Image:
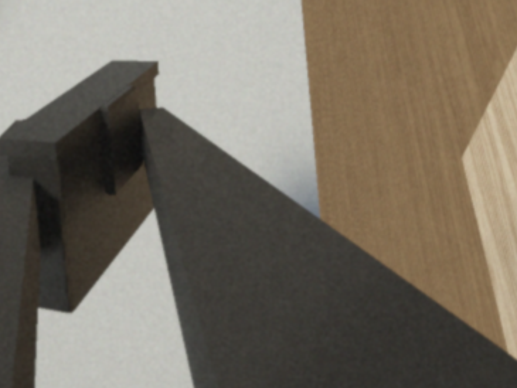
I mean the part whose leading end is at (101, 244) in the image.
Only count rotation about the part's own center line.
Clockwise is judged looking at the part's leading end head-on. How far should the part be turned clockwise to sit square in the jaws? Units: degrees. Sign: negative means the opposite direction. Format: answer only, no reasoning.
25
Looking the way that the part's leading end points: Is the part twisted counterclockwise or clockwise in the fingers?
clockwise
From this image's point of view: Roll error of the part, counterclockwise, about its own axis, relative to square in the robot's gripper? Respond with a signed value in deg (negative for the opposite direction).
-25
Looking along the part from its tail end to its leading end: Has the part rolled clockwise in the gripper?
yes
